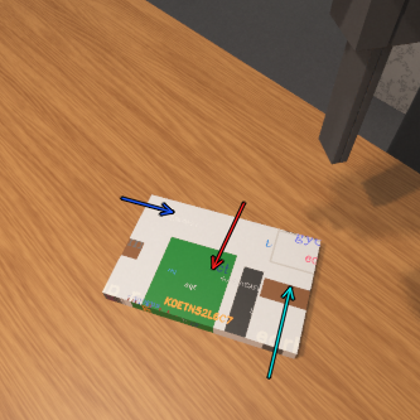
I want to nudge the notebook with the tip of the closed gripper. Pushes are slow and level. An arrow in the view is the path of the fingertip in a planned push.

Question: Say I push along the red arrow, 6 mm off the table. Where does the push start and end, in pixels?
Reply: From (243, 203) to (213, 268)

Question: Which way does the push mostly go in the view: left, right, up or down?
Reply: down

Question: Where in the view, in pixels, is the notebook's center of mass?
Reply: (215, 268)

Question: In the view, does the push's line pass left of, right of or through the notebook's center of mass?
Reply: Through it

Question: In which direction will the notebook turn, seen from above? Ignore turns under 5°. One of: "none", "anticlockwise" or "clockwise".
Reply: none
